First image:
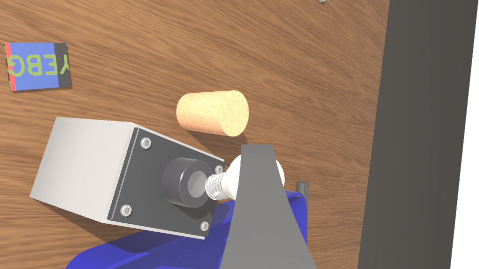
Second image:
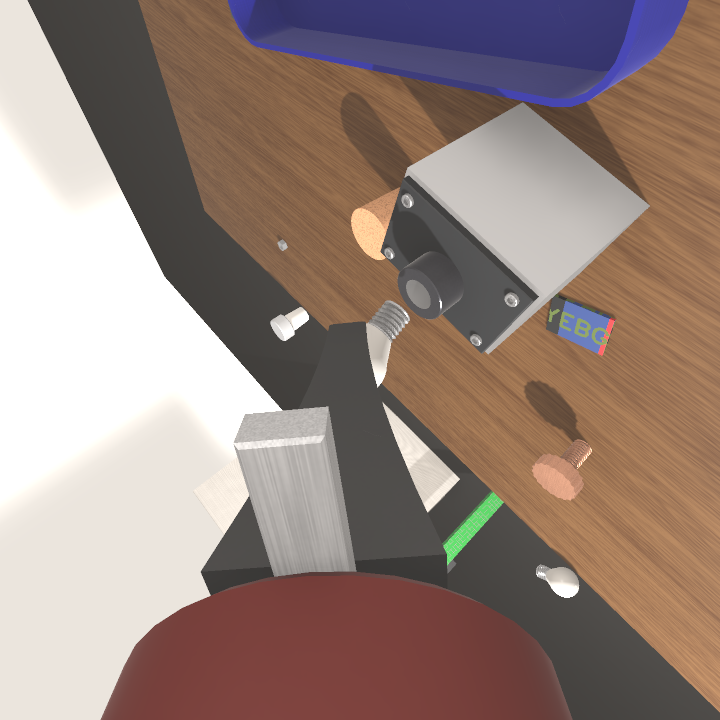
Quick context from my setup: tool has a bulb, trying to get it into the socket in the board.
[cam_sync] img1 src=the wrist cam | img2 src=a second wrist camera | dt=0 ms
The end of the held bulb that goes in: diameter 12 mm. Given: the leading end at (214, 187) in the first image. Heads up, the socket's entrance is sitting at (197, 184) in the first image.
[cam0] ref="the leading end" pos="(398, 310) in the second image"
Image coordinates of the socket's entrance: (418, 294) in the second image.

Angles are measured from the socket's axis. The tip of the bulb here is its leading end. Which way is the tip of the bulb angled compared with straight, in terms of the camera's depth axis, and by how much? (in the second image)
Toward the camera, 10°

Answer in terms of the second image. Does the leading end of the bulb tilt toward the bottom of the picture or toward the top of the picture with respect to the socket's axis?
up

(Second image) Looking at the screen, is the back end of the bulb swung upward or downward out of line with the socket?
downward

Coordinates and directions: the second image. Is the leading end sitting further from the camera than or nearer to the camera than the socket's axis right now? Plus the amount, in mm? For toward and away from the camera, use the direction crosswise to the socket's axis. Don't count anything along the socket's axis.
0.1 mm nearer

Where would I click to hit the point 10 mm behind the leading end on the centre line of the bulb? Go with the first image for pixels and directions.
(229, 184)

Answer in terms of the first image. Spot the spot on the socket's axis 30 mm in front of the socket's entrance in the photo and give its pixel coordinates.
(246, 193)

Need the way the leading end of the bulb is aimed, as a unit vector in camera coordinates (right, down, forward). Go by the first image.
[-0.68, 0.21, 0.70]

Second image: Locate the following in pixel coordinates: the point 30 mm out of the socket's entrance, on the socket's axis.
(360, 336)

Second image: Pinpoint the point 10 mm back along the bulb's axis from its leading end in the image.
(381, 330)

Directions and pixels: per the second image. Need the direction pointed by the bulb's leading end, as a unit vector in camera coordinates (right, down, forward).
[0.62, -0.76, 0.19]

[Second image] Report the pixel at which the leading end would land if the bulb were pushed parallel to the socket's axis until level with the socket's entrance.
(418, 295)

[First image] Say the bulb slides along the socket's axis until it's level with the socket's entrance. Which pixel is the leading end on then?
(197, 184)
